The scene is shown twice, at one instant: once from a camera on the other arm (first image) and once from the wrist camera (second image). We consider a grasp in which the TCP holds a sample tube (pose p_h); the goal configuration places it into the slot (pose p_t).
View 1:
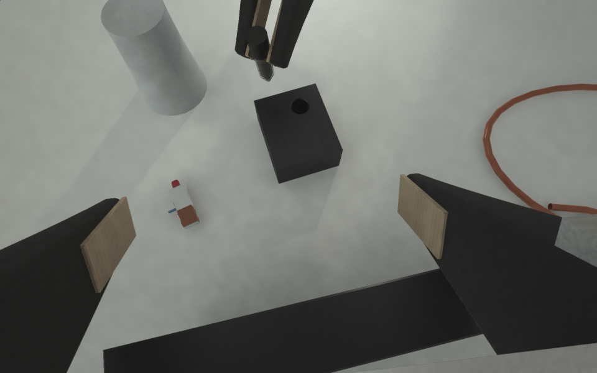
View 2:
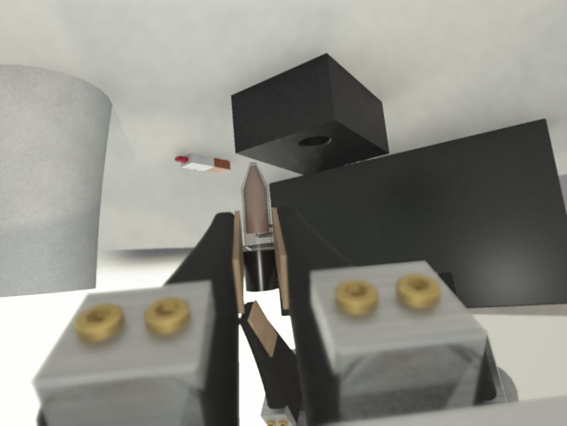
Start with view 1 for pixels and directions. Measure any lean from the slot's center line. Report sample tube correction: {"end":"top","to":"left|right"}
{"end":"top","to":"right"}
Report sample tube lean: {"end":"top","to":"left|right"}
{"end":"top","to":"left"}
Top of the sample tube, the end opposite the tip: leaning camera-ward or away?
Camera-ward
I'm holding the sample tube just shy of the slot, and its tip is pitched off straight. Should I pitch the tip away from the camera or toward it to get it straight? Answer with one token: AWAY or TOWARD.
TOWARD
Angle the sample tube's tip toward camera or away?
toward
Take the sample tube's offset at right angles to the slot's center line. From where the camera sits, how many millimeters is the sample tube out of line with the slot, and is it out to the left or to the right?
17.0 mm, to the left
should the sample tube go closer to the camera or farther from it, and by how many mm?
closer to the camera, 14.0 mm
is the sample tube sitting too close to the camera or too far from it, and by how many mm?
too far from the camera, 14.0 mm
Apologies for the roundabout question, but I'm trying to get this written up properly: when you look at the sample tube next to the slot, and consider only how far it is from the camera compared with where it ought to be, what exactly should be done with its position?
Move it closer to the camera
